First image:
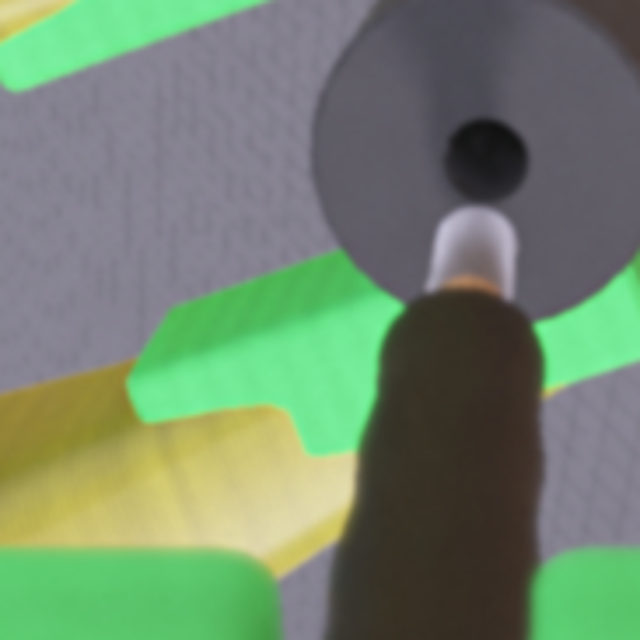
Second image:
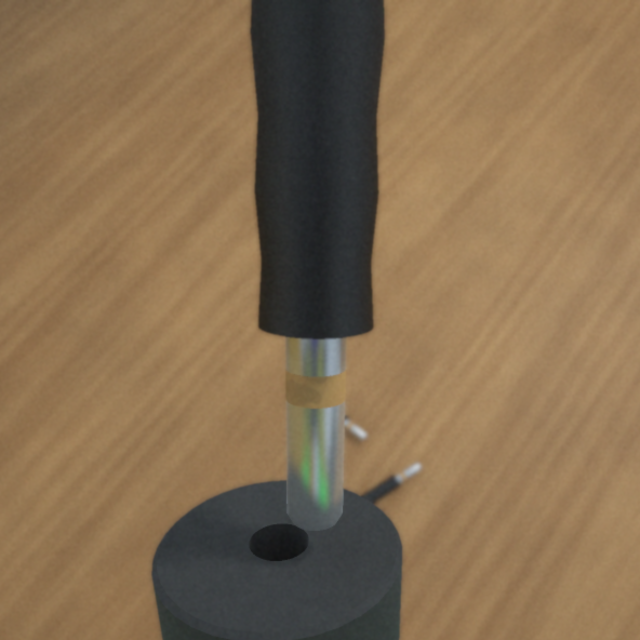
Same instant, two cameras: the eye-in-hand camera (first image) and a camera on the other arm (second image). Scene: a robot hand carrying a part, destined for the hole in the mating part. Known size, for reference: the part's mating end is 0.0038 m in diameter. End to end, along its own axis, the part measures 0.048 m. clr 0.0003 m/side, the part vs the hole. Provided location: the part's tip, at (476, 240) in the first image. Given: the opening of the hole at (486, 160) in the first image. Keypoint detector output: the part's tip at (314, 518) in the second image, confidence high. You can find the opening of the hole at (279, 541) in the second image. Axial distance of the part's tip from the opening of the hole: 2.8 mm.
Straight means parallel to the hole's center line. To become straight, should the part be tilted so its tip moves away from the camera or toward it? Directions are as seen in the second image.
It should be tilted so its tip moves away from the camera.
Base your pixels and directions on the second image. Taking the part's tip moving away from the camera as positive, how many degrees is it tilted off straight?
-4°
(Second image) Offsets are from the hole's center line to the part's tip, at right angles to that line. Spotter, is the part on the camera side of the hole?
Yes
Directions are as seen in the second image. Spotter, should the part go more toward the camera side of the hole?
No
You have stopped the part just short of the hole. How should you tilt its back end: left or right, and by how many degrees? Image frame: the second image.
Left, 2°
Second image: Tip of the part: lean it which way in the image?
Right
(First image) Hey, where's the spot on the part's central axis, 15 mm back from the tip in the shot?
(459, 388)
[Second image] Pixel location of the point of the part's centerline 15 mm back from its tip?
(316, 296)
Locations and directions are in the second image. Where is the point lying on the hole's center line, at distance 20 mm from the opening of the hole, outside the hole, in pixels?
(261, 258)
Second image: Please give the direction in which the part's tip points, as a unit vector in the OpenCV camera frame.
[-0.02, 0.95, 0.32]
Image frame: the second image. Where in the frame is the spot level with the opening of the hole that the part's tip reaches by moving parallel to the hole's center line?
(315, 552)
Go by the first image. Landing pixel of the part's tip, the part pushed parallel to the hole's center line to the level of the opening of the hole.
(483, 218)
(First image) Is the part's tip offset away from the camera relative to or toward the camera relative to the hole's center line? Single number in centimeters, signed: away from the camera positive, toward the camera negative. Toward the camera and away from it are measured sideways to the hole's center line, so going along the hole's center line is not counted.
+0.29
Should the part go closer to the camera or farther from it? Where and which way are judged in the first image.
Closer
